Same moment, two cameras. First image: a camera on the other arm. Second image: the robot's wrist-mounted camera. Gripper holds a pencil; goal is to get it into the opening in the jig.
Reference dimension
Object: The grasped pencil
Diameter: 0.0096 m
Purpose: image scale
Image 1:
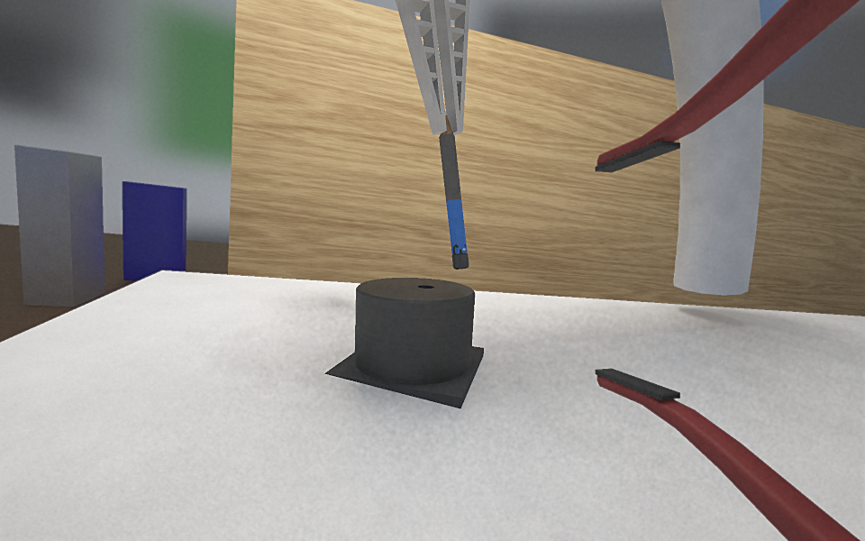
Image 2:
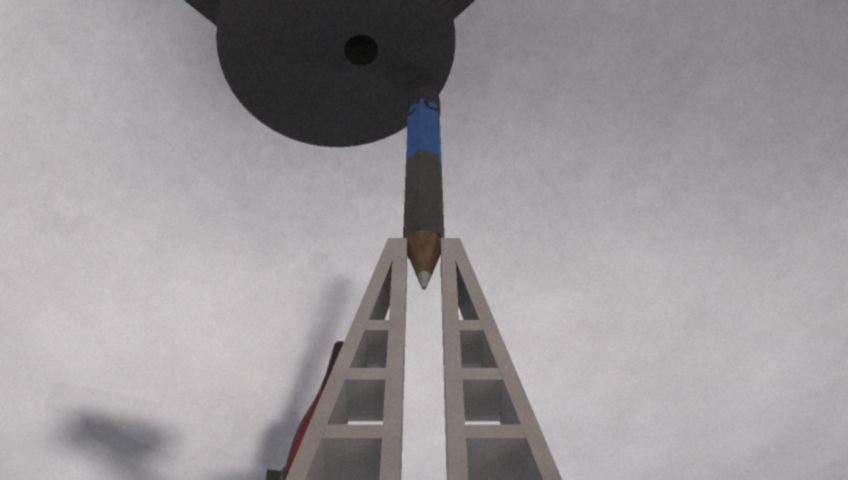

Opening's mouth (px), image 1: x=426, y=286
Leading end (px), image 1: x=461, y=268
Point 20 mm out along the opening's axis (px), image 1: x=427, y=253
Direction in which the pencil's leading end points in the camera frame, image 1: [0.12, 0.99, 0.09]
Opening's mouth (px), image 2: x=361, y=50
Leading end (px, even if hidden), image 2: x=424, y=100
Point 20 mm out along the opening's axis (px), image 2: x=364, y=84
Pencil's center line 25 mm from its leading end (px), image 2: x=424, y=138
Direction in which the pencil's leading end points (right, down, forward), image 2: [0.00, -0.55, 0.84]
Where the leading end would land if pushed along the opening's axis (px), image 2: x=419, y=80
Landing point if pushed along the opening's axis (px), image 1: x=460, y=288

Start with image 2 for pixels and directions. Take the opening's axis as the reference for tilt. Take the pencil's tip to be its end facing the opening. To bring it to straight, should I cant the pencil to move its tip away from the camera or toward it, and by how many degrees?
Tip toward the camera, 8°

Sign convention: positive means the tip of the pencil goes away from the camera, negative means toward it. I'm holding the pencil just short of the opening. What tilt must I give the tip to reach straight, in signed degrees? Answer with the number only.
-8

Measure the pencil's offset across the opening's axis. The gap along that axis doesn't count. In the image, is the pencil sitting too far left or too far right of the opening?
Right

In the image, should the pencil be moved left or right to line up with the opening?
Left

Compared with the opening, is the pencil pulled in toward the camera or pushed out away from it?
Pushed out

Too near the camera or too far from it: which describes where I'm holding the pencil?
Too far from it.

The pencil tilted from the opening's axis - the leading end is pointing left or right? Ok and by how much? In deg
5° right

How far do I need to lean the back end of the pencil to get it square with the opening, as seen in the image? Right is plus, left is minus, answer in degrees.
5°
